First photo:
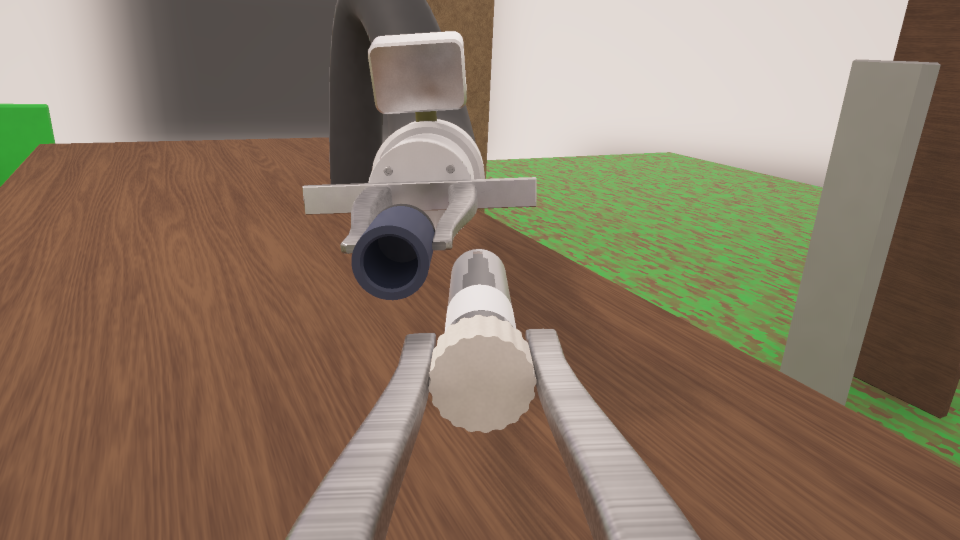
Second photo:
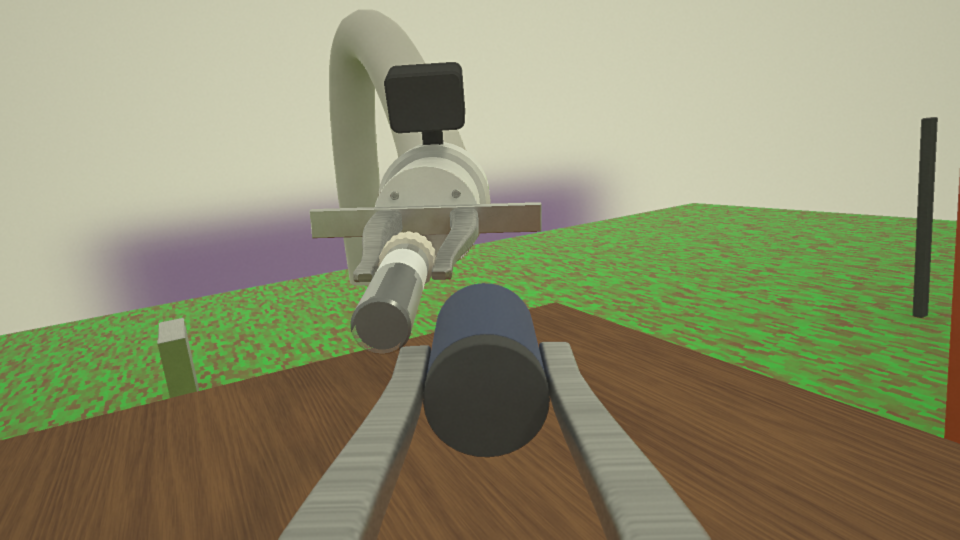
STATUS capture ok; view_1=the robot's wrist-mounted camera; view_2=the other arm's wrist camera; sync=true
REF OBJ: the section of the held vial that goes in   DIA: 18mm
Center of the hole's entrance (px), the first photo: (390,263)
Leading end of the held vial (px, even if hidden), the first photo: (478,274)
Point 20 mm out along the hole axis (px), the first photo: (382,280)
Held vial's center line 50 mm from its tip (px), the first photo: (480,331)
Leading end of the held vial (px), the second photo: (380,327)
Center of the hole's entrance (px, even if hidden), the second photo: (484,329)
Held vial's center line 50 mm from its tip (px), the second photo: (400,278)
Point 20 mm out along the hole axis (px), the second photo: (483,305)
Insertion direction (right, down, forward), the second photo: [0.00, 0.27, -0.96]
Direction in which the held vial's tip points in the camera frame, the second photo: [0.00, 0.27, -0.96]
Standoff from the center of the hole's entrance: 9.5 mm
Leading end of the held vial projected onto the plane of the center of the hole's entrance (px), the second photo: (375,340)
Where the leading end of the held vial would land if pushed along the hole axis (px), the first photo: (478,266)
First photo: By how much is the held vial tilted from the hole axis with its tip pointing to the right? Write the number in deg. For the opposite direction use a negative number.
0
